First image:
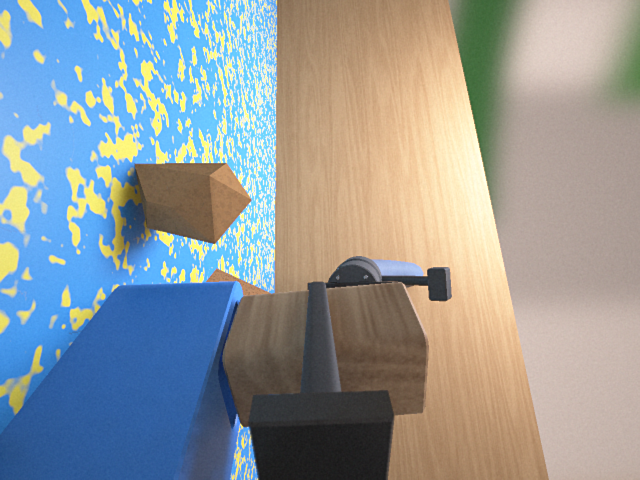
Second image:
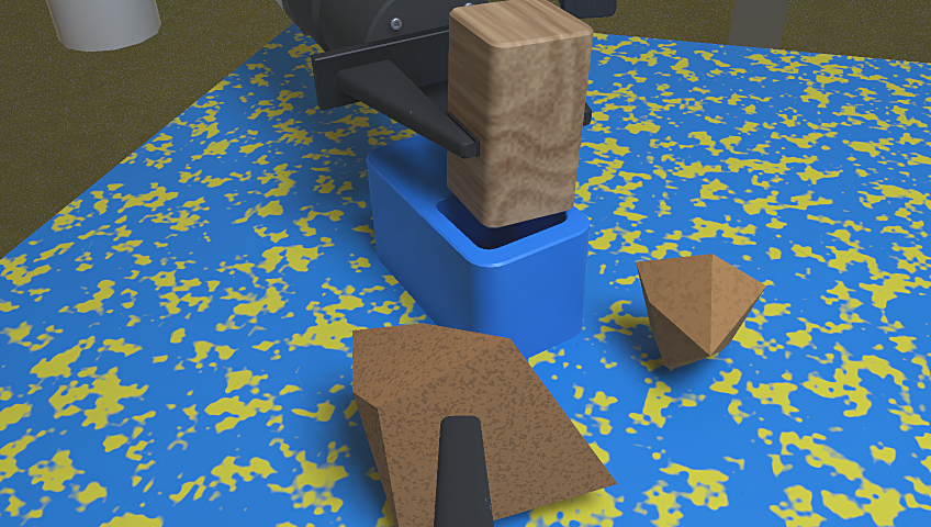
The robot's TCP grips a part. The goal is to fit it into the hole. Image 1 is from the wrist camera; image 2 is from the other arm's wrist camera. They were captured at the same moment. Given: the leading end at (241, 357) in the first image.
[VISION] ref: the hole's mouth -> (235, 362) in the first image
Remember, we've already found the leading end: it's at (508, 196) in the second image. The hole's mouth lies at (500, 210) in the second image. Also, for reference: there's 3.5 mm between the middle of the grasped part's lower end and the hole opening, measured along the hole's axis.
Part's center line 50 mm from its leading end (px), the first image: (359, 347)

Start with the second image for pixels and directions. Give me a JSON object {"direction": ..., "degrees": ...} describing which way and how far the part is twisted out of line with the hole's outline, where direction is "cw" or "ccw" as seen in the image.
{"direction": "cw", "degrees": 5}

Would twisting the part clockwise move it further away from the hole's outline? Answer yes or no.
Yes
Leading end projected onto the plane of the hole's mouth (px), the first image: (233, 358)

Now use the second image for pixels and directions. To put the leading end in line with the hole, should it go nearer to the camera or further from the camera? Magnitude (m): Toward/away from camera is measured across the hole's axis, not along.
Nearer, 0.0046 m

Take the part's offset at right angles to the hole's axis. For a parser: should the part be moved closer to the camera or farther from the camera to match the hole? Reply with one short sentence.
It should be moved closer to the camera.
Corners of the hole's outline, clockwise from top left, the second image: (431, 202), (514, 173), (572, 218), (484, 252)

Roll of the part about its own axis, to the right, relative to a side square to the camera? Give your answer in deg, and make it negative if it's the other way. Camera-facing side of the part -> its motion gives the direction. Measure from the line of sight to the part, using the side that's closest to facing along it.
30
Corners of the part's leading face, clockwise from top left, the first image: (241, 294), (256, 357), (241, 429), (220, 357)

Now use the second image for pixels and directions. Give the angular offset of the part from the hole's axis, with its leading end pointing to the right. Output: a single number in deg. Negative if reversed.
-3

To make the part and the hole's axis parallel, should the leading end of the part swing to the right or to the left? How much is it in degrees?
Right, 3 degrees
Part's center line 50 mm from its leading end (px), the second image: (516, 78)
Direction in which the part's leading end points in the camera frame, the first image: [-1.00, 0.09, 0.02]
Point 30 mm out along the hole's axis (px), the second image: (500, 143)

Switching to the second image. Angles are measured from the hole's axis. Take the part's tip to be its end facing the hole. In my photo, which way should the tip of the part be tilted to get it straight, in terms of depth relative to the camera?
Away from the camera
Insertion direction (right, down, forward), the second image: [0.03, 0.80, 0.60]

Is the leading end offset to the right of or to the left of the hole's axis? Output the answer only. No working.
Right

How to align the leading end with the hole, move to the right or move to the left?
Left
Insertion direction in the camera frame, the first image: [-1.00, 0.03, -0.01]
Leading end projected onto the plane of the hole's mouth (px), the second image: (508, 203)
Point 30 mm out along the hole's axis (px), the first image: (304, 360)

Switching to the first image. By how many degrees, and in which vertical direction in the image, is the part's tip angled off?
3° down

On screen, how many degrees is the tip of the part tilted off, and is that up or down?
3°, down
